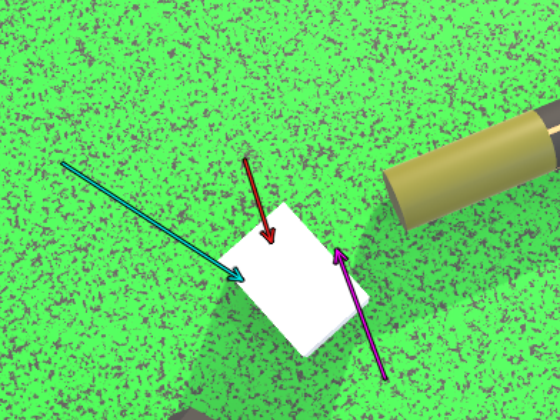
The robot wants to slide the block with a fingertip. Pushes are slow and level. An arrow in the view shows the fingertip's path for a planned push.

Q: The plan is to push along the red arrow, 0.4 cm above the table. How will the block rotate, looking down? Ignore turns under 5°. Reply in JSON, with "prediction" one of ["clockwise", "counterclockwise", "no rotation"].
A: {"prediction": "no rotation"}
